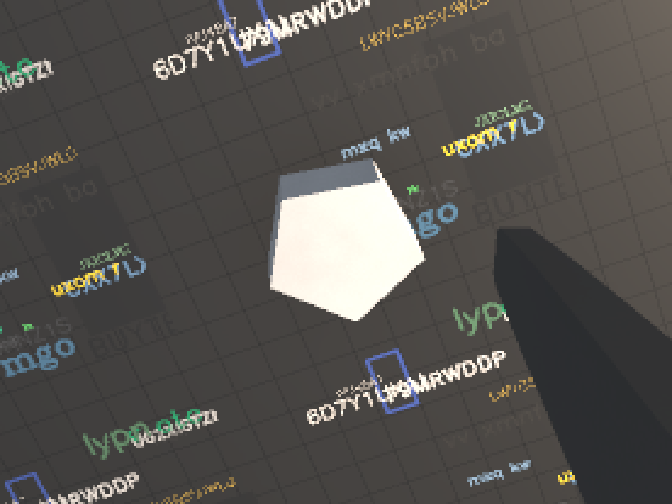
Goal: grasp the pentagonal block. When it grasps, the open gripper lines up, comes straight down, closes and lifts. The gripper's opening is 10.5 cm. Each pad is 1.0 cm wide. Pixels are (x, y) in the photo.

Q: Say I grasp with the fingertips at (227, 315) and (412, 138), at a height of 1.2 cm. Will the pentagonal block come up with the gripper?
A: Yes.
